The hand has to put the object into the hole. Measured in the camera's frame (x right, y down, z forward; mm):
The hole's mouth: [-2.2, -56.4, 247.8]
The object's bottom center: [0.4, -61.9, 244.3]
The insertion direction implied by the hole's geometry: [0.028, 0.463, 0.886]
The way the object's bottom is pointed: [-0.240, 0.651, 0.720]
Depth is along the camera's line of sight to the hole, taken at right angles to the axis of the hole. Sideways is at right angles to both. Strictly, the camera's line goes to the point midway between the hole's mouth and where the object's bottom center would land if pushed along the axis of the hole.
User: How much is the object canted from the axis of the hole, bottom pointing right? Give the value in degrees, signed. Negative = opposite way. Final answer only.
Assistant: -16.0
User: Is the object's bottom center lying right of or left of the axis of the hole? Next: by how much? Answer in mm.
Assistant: right, 3 mm
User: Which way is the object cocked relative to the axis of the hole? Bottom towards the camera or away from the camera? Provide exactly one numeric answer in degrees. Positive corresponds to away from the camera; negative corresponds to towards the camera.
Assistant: -14.0
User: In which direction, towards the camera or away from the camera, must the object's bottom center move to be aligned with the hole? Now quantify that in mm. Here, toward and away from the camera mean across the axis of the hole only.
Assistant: towards, 3 mm
